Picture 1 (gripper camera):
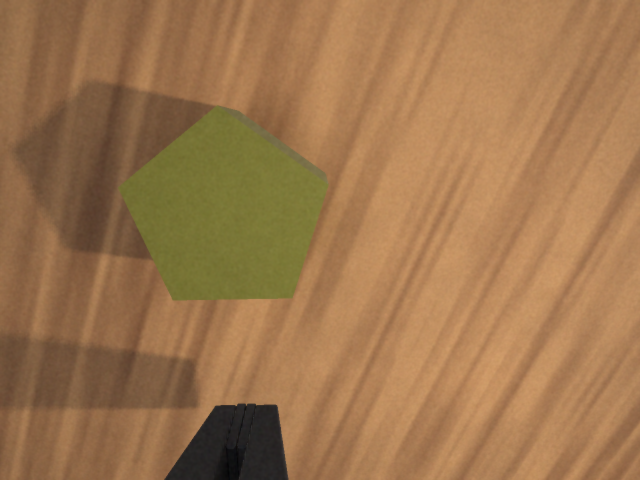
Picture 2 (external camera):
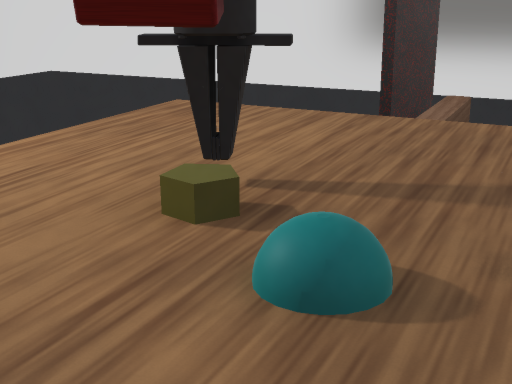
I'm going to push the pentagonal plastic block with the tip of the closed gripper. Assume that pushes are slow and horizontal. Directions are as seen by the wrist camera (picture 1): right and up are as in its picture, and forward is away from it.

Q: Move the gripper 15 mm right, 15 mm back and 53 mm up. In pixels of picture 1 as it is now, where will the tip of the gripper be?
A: [303, 228]

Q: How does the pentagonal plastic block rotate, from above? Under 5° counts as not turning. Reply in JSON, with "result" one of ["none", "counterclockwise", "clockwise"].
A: {"result": "counterclockwise"}
